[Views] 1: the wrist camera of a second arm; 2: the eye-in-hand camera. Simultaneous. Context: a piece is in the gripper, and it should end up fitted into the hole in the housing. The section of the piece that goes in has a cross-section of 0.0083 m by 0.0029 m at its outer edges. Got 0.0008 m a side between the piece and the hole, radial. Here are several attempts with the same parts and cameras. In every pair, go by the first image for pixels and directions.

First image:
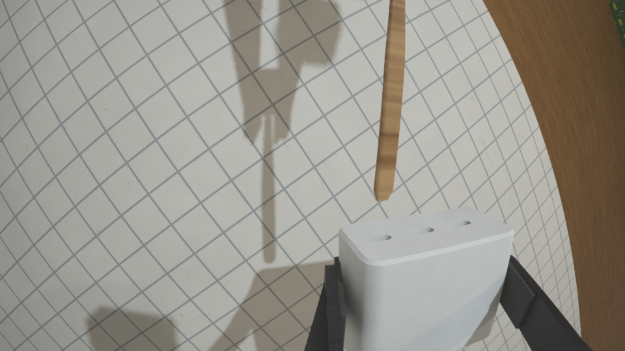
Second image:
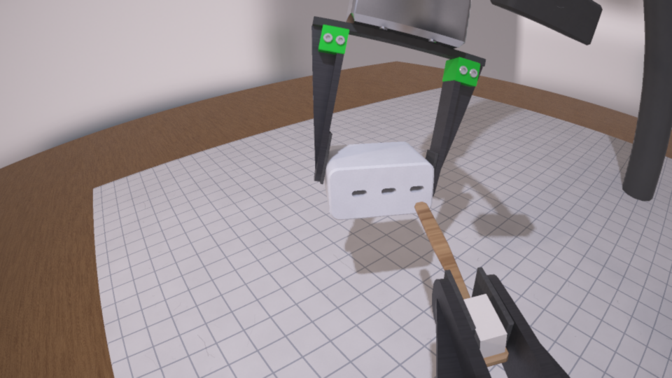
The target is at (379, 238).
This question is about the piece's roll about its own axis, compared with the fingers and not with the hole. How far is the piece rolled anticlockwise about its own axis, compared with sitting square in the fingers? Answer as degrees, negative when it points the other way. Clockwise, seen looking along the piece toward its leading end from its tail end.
10
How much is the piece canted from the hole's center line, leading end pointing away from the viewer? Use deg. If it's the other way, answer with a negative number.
-2
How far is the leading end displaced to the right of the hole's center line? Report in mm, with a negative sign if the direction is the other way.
0.6
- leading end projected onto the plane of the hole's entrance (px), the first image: (380, 233)

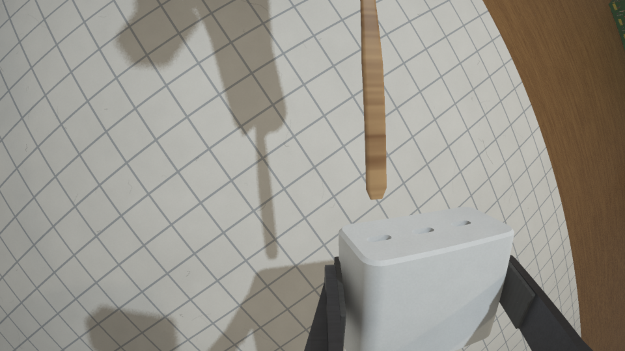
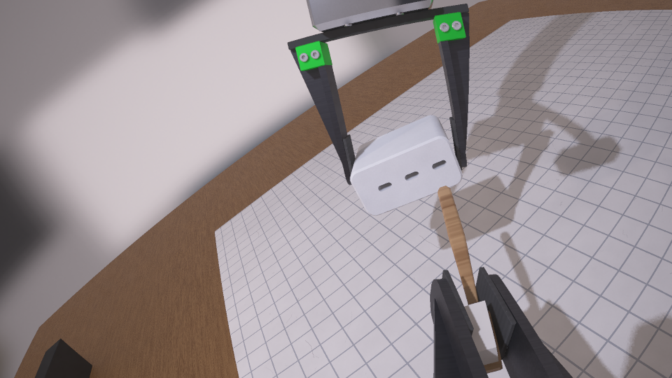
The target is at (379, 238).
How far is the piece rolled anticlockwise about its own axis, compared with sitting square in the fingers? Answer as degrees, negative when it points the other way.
22
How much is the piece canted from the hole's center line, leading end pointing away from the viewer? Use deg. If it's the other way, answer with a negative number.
-3
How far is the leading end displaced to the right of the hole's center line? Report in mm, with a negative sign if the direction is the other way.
-1.6
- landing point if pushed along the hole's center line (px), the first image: (375, 227)

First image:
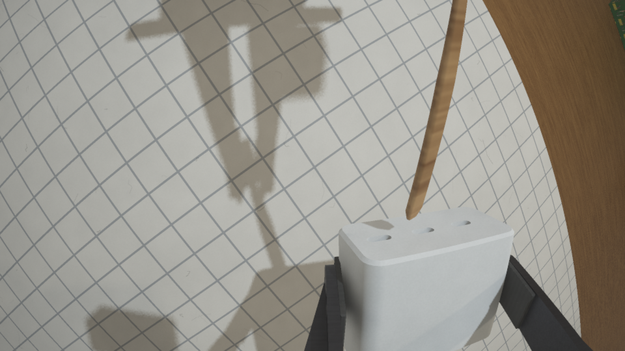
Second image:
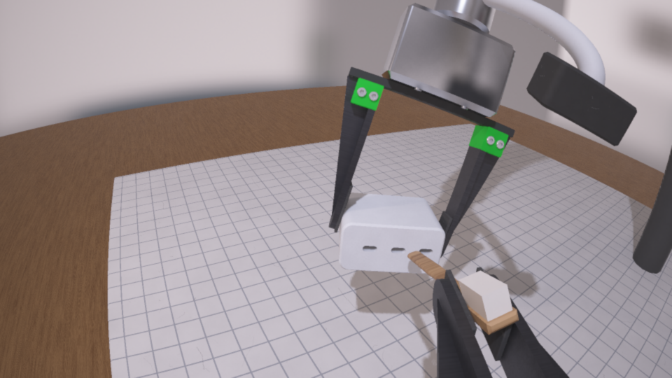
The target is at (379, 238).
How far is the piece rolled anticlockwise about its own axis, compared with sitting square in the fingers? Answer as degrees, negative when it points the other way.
17
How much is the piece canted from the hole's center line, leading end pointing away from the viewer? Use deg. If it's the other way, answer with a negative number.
19
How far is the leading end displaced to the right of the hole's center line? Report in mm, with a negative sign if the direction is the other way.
11.6
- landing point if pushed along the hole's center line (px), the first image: (410, 236)
